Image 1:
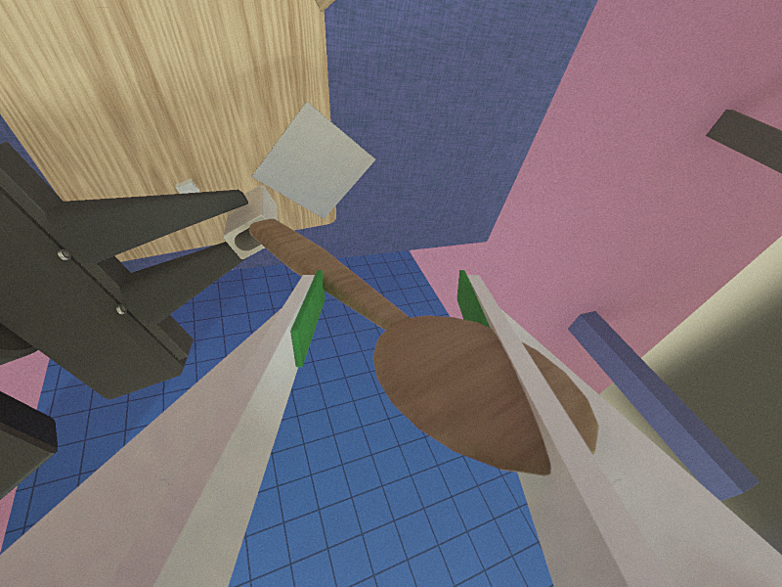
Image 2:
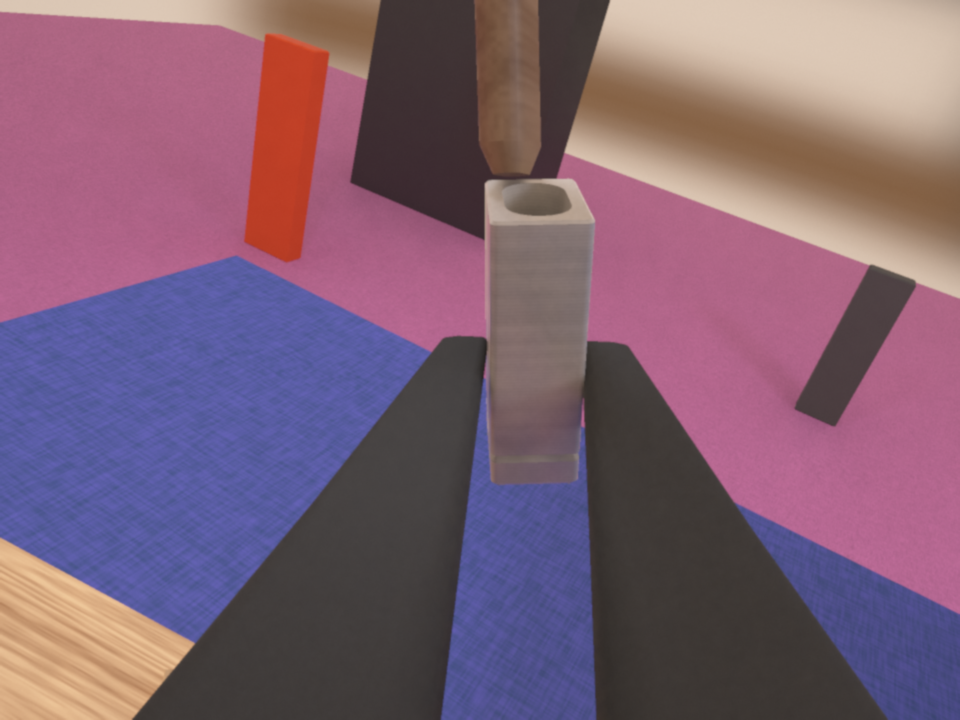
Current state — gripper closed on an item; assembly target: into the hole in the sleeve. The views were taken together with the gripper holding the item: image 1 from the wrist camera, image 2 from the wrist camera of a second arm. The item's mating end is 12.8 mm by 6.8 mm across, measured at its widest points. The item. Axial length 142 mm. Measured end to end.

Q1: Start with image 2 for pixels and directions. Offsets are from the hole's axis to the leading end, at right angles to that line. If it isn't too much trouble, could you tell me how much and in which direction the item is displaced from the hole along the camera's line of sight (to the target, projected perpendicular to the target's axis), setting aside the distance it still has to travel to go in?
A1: 6.8 mm away from the camera
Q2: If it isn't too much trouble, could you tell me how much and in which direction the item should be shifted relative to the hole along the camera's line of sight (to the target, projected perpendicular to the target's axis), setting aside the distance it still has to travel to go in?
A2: 6.8 mm toward the camera
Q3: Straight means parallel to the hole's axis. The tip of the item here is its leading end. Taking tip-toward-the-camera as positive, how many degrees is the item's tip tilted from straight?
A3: 20 degrees
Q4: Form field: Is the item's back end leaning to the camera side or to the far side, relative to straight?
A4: The back end leans 20° to the far side.
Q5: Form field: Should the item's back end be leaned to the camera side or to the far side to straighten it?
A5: The back end should be leaned 20° to the camera side.
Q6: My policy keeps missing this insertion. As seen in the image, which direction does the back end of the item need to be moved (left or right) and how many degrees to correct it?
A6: Right, 2 degrees
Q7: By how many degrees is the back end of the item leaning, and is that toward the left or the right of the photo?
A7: 2°, toward the left.
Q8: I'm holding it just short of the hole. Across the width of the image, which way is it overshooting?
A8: To the left.
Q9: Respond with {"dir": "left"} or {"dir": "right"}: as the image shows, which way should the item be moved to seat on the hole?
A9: {"dir": "right"}
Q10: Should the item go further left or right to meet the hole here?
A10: right
